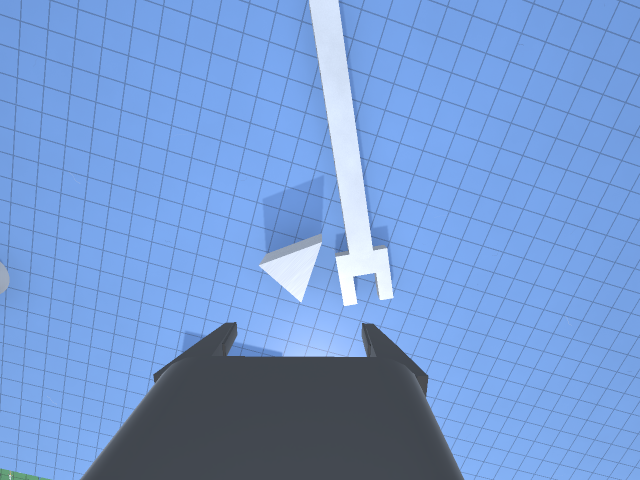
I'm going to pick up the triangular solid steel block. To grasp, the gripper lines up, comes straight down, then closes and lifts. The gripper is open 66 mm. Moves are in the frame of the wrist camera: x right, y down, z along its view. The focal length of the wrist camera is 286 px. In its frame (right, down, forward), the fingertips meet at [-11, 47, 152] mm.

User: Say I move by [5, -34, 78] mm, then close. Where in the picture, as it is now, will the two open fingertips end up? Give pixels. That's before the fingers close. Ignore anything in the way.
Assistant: [271, 256] and [353, 256]

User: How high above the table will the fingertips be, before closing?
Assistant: 42 mm

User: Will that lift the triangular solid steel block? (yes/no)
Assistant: no

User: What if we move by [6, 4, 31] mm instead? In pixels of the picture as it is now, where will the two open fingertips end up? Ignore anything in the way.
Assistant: [261, 319] and [364, 319]
